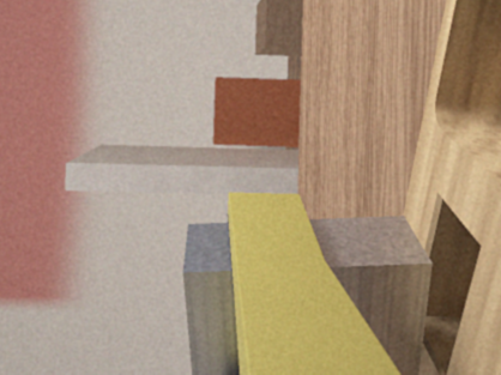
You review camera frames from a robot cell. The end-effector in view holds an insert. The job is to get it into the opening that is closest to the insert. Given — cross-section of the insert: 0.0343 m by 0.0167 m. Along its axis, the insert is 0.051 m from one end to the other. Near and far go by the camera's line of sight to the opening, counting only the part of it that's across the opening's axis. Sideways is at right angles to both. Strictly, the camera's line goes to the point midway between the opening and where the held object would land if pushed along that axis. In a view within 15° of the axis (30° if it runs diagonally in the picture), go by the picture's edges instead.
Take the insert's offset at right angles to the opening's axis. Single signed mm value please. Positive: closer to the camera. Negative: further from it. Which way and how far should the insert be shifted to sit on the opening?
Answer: 3.9

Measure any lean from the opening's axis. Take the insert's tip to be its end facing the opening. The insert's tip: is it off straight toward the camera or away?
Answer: Toward, by 5°.

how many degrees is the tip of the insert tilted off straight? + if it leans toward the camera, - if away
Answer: +5°

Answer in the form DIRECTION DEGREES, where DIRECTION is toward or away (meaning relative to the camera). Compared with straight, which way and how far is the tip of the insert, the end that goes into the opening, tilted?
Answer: toward 5

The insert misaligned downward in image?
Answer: Yes

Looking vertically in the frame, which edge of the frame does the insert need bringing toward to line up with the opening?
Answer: The top edge

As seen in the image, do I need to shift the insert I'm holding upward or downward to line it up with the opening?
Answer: upward

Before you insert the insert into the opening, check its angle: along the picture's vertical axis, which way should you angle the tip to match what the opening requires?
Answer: Down
